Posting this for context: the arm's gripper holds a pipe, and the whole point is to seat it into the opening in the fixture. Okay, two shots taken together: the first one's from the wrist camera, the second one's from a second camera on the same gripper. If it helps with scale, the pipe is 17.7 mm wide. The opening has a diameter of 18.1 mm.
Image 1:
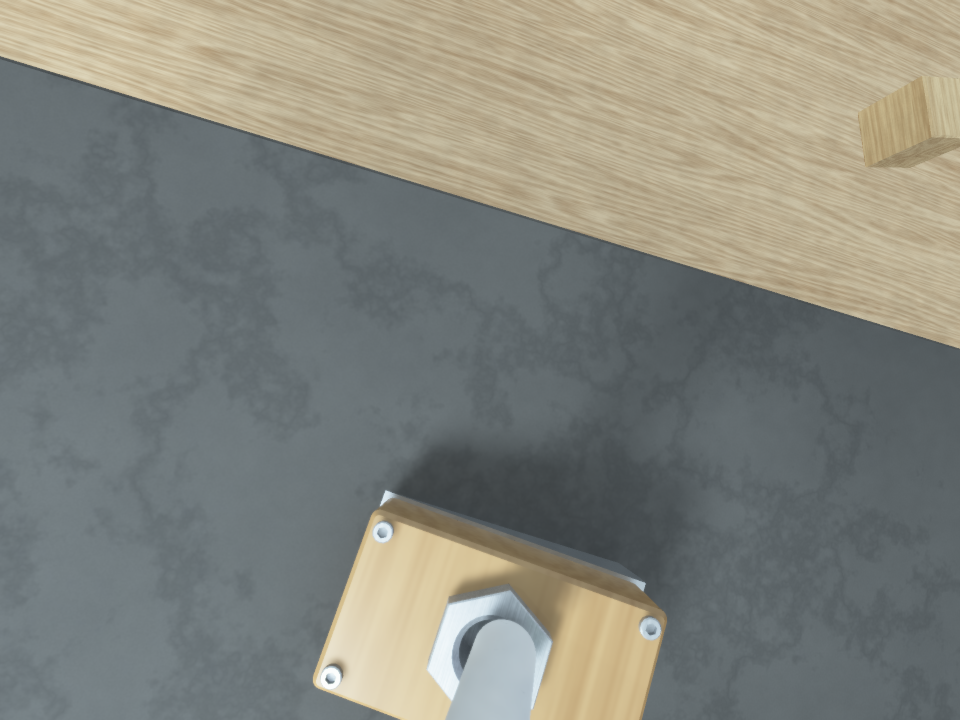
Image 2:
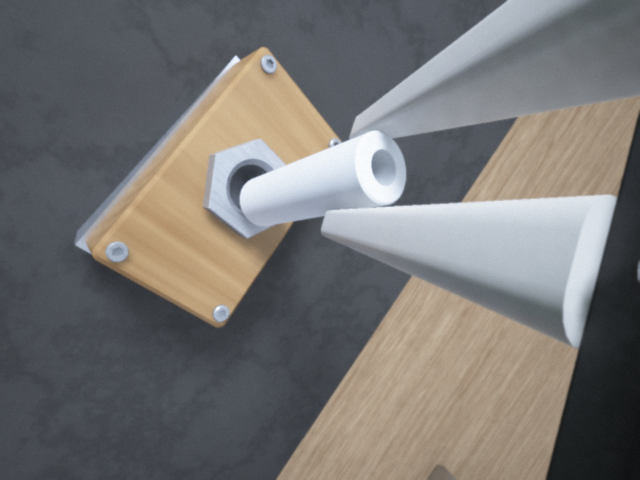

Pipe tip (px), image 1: (504, 653)
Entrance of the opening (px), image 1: (490, 656)
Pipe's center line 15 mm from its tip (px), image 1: (497, 683)
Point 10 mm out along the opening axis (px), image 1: (491, 674)
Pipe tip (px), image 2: (262, 201)
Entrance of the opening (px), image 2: (254, 189)
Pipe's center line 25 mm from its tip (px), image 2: (302, 190)
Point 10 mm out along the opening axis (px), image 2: (267, 189)
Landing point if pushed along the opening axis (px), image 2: (257, 201)
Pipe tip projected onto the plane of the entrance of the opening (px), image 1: (503, 646)

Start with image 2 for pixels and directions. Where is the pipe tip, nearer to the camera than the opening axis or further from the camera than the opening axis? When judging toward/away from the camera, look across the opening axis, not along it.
Further

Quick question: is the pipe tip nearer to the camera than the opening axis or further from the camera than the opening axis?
Further

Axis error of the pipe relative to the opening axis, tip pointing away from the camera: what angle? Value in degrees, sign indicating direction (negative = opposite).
-1

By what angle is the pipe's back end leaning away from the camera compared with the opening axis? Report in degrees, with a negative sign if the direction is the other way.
1

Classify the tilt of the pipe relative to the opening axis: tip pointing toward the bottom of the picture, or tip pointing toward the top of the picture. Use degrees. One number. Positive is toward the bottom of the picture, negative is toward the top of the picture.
11

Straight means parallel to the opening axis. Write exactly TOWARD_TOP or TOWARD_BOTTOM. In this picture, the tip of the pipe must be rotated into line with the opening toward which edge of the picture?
TOWARD_TOP
